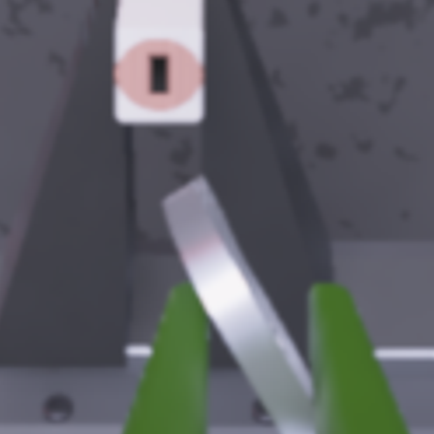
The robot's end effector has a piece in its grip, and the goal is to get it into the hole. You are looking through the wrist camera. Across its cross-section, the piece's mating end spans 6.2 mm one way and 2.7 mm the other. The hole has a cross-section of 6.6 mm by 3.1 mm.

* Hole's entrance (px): x=159, y=75
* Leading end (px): x=196, y=188
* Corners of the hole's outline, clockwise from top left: x=147, y=54, x=170, y=54, x=170, y=95, x=148, y=94
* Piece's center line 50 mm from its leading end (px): x=260, y=346
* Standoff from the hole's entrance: 26.3 mm
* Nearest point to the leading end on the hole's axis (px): x=150, y=190
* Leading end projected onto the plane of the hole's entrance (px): x=200, y=73
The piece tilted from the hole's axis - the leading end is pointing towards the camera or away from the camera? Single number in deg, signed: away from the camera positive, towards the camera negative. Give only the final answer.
+21
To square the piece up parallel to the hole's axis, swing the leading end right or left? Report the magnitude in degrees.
Right, 7°
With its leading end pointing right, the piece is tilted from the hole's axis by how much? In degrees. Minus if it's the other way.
-7
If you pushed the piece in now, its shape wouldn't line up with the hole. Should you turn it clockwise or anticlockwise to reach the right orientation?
Turn it clockwise.
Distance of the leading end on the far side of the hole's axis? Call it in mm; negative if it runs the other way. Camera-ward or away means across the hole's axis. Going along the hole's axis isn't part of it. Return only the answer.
-0.6
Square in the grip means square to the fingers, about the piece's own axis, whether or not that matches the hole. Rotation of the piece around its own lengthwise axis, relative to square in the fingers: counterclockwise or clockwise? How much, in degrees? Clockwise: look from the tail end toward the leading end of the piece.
Counterclockwise, 30°
